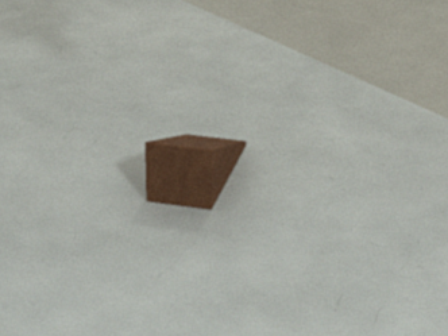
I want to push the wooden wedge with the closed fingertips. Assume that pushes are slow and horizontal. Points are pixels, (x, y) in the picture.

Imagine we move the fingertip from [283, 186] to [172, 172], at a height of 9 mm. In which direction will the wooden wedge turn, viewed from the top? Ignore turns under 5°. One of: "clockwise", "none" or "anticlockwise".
clockwise
